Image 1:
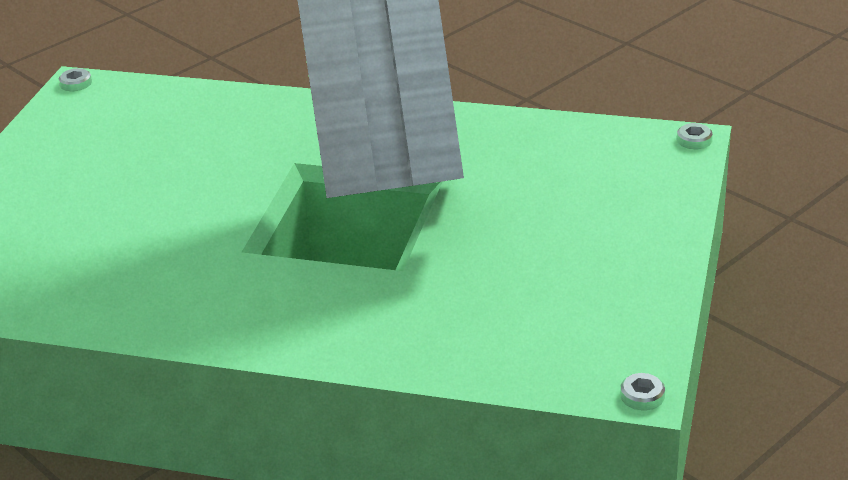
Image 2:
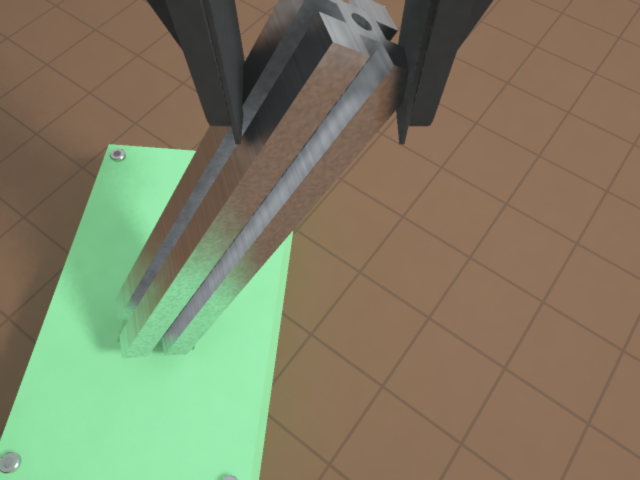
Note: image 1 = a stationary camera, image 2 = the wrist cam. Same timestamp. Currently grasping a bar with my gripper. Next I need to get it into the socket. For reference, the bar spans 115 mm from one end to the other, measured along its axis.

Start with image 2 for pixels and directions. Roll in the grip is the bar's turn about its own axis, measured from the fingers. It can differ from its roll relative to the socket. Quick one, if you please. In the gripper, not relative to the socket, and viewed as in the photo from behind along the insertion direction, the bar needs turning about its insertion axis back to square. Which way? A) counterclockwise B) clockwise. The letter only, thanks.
B

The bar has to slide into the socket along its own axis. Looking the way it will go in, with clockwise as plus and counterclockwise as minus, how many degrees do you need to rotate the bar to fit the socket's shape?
+21°

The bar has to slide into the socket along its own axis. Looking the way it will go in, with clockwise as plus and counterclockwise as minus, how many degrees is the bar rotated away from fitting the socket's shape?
-21°

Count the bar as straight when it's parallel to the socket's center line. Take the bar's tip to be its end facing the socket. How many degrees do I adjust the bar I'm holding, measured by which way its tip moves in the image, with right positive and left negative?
32°

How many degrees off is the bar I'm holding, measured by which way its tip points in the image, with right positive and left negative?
-32°

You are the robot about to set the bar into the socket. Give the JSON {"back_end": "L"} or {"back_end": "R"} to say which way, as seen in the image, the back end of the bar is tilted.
{"back_end": "R"}

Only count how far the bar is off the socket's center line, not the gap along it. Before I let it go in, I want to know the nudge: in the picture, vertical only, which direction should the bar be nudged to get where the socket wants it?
Up

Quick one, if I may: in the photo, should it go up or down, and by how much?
Up, 8 mm

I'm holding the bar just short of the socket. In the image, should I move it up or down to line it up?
up

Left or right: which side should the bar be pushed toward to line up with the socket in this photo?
right

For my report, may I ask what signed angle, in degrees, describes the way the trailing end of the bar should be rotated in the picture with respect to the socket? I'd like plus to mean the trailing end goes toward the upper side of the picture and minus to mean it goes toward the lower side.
-11°
